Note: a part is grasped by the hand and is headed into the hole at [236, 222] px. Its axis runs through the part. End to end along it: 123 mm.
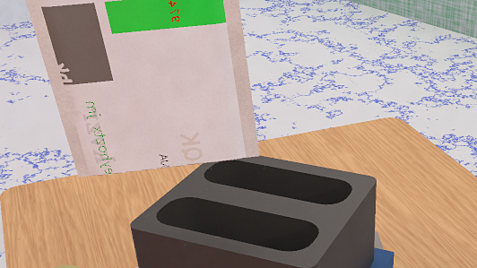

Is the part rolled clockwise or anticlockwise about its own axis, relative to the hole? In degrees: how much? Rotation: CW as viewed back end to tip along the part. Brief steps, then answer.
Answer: Across its tip, its midline runs from (80, 164) to (258, 144)
Matched to the hole, that would run from (98, 144) to (248, 165)
So it's rolled about 30° anticlockwise
So: anticlockwise, 30 deg
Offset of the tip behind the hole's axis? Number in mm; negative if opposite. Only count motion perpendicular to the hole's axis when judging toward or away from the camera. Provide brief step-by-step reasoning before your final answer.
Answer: Tip at (170, 154), hole at (236, 222)
Gap along the axis ≈ 27.9 mm
Pushed straight in, it lands at (179, 215)
Its miss has a component of 13.6 px away from the viewer
Scale that way ≈ 1.26 px/mm
Offset = 13.6 / 1.26 = 10.8 mm
So: 10.8
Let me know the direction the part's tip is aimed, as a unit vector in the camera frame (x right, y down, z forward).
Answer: [0.05, 0.83, 0.56]
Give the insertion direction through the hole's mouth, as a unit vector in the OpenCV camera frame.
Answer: [-0.01, 0.83, 0.55]
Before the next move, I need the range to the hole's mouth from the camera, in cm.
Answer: 28.6 cm
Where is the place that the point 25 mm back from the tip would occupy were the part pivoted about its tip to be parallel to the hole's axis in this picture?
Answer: (161, 93)
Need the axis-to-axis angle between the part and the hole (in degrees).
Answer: 3 deg
